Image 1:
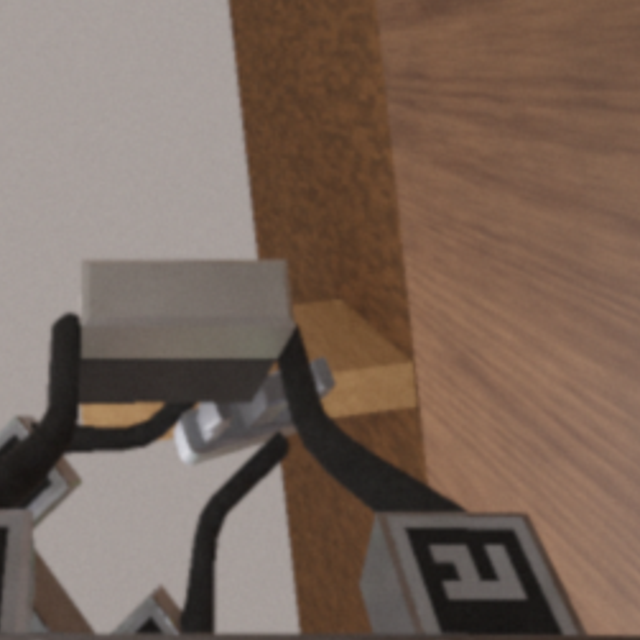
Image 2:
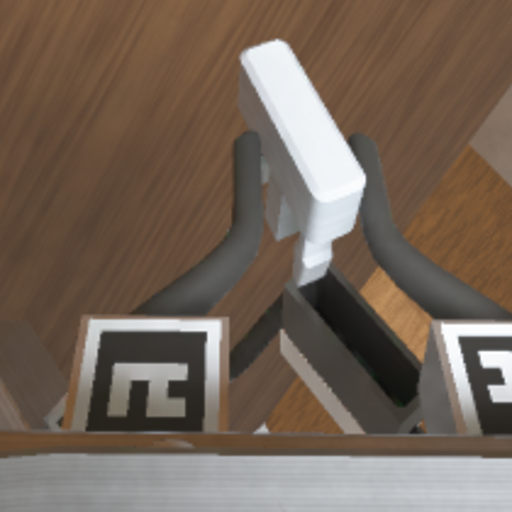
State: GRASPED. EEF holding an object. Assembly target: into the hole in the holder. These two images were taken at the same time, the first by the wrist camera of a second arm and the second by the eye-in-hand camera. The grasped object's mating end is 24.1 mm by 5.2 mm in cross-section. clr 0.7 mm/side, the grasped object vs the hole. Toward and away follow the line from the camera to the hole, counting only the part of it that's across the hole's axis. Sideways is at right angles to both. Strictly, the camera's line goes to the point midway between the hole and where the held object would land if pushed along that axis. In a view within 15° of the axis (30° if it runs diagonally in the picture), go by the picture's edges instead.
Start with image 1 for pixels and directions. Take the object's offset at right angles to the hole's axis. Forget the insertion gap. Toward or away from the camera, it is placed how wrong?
Too far away from the camera
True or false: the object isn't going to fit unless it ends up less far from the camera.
True
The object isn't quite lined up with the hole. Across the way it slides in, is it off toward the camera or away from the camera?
away
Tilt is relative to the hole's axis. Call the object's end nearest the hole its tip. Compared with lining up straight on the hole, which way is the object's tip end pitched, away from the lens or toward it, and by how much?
Toward the lens, 3°
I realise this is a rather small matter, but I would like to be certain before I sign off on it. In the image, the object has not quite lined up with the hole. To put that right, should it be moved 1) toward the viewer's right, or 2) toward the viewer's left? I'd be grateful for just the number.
2
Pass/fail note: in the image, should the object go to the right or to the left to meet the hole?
To the left
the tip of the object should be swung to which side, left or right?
left
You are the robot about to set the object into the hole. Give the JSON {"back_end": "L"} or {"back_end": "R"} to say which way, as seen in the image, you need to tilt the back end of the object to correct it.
{"back_end": "R"}
